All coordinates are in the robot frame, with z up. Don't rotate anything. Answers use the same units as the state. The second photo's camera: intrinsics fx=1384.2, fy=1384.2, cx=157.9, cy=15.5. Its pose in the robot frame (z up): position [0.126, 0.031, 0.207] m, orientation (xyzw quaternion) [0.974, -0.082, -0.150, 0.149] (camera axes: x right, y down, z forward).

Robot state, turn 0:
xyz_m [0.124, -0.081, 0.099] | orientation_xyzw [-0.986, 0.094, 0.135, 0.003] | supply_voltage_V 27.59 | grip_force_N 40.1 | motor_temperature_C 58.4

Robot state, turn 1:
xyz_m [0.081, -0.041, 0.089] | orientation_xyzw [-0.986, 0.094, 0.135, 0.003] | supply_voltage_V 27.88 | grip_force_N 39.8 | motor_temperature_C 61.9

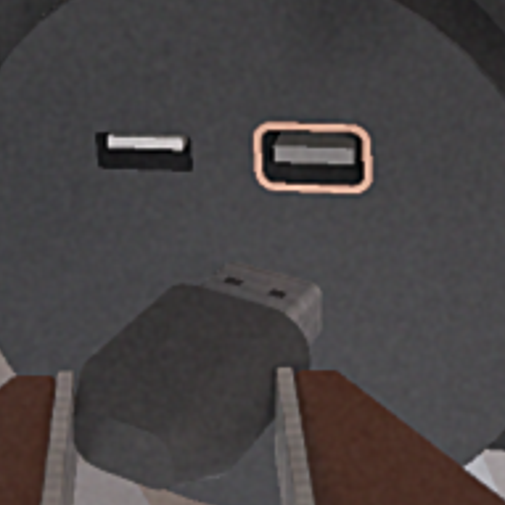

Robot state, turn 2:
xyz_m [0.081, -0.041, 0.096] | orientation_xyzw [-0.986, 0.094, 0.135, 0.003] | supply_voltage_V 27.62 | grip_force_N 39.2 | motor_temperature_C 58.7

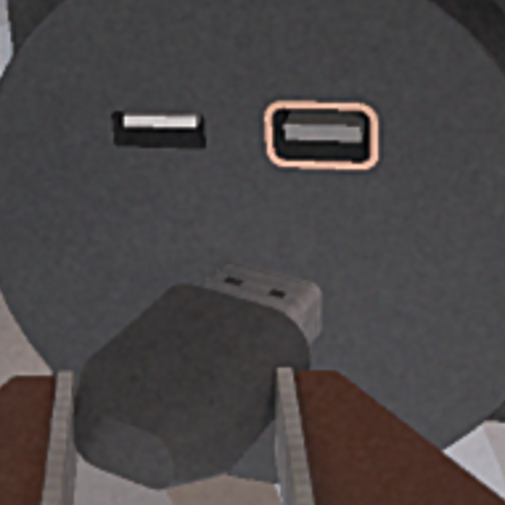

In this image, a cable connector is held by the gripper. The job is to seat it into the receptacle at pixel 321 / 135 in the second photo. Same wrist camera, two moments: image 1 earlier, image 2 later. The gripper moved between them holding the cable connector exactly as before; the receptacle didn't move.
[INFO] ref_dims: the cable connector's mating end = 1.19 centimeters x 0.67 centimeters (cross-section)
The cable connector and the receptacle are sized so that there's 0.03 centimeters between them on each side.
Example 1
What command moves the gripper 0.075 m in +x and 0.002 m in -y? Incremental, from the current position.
[0.075, -0.002, 0.000]
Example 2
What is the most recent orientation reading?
[-0.986, 0.094, 0.135, 0.003]
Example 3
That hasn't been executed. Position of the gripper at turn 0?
[0.124, -0.081, 0.099]
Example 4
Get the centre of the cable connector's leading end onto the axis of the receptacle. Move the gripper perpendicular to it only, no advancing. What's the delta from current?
[0.002, 0.007, 0.000]
